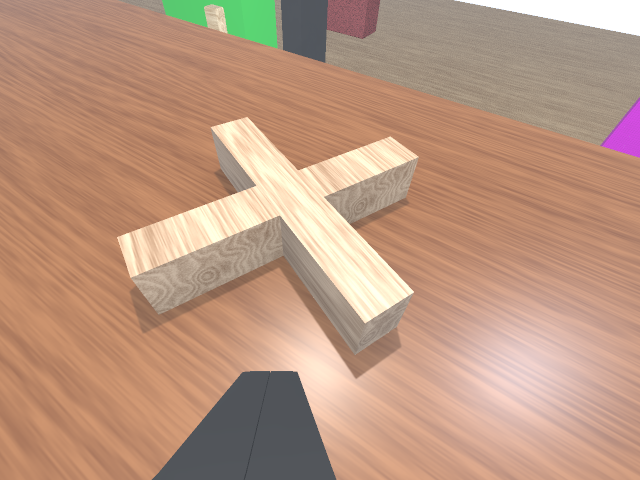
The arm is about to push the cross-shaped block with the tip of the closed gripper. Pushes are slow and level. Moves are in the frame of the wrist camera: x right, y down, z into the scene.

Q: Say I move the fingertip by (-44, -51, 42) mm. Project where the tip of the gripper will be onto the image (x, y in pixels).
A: (178, 206)

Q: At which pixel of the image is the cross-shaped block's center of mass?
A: (290, 213)

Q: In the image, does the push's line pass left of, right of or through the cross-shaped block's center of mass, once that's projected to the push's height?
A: Left of it

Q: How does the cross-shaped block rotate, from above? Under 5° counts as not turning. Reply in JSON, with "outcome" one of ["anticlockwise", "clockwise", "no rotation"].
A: {"outcome": "clockwise"}
